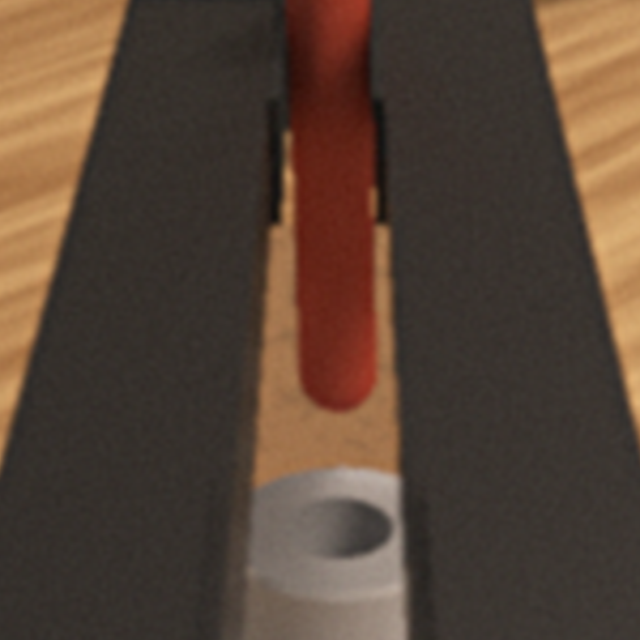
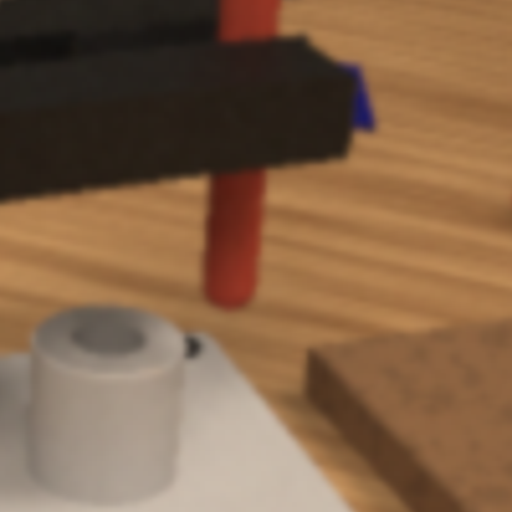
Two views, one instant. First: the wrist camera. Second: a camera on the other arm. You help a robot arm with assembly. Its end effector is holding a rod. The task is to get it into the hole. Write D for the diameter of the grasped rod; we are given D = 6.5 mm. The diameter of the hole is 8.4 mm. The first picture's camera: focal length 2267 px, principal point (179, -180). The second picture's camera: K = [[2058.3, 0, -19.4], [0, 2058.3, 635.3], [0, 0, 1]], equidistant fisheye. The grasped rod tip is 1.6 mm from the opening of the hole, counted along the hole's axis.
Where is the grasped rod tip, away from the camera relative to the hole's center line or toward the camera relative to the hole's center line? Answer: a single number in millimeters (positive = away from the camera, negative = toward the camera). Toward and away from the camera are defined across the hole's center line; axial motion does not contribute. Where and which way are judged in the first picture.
15.0
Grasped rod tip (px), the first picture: (338, 407)
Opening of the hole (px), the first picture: (338, 527)
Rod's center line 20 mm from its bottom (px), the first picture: (332, 181)
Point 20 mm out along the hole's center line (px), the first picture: (331, 285)
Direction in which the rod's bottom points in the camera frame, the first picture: [0.04, 0.97, 0.25]
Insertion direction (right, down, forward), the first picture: [0.04, 0.97, 0.25]
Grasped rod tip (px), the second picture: (227, 307)
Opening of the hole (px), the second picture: (109, 338)
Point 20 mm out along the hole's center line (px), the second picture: (116, 178)
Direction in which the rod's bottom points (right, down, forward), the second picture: [-0.01, 0.81, 0.59]
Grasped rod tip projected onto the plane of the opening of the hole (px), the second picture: (226, 320)
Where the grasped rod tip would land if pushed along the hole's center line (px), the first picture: (339, 425)
